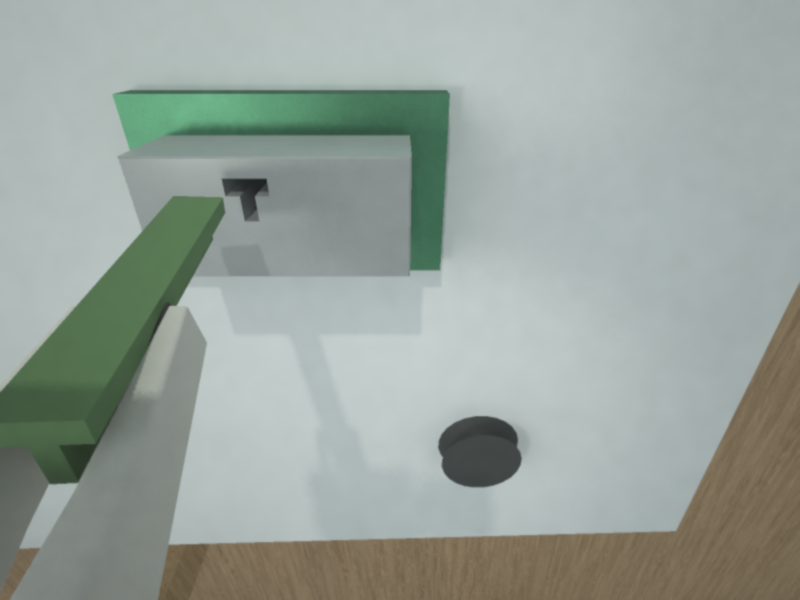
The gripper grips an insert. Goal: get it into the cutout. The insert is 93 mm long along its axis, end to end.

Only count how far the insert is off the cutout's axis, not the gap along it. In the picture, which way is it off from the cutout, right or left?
left
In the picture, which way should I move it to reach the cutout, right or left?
right
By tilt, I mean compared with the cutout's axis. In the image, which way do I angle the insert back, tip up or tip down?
Tip down
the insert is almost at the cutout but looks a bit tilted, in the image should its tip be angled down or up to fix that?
its tip should be angled down.
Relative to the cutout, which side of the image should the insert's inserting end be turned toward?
Right
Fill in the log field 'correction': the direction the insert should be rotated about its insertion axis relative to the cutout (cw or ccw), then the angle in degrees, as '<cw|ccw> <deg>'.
ccw 4.1
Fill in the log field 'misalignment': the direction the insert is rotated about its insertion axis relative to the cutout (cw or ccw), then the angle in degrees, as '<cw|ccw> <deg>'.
cw 4.1
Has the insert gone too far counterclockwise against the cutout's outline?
No
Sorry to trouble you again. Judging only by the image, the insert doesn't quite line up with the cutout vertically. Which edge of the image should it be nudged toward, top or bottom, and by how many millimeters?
Bottom, 0.6 mm
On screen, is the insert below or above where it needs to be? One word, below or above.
above
